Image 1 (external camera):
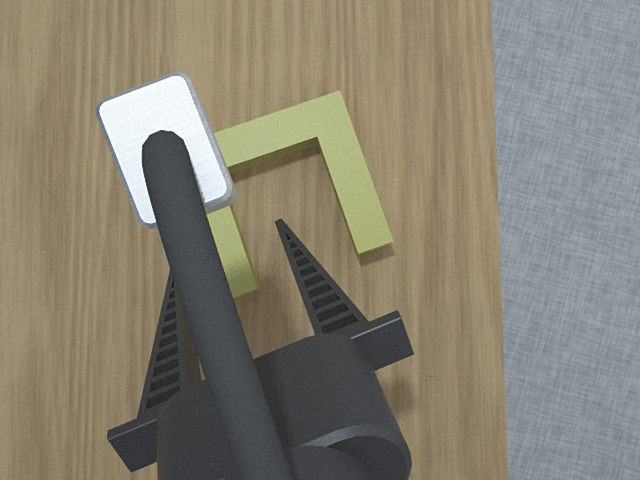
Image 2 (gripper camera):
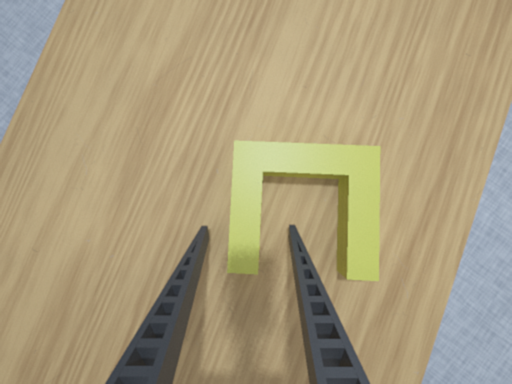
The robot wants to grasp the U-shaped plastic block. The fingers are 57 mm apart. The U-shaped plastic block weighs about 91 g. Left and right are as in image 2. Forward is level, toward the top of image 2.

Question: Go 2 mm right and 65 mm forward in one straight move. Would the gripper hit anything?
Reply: Yes
